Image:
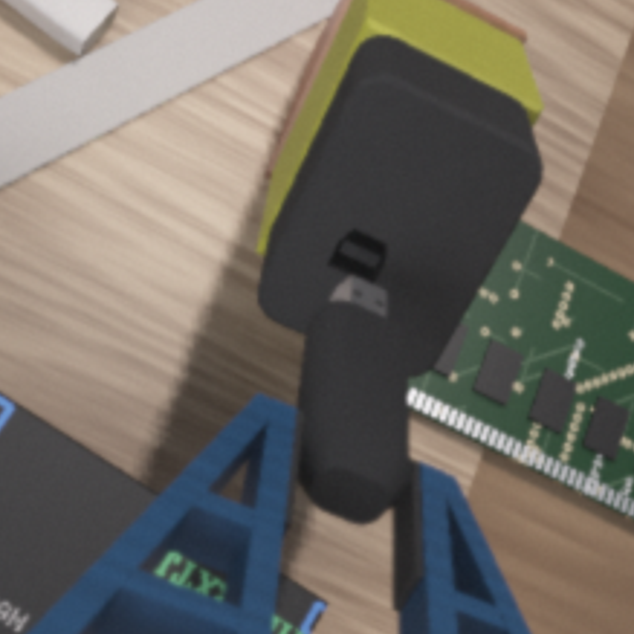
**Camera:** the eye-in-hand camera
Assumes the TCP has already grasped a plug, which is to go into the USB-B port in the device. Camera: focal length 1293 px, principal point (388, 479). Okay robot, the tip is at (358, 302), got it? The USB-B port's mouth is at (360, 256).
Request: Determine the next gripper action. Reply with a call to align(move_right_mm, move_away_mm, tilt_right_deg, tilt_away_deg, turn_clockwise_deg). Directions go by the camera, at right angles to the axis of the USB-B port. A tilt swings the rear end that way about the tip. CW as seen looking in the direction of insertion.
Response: align(0.0, 0.0, 0, 0, 0)
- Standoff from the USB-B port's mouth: 17.5 mm
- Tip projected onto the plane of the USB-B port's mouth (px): (360, 256)
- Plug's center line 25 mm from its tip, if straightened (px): (355, 382)
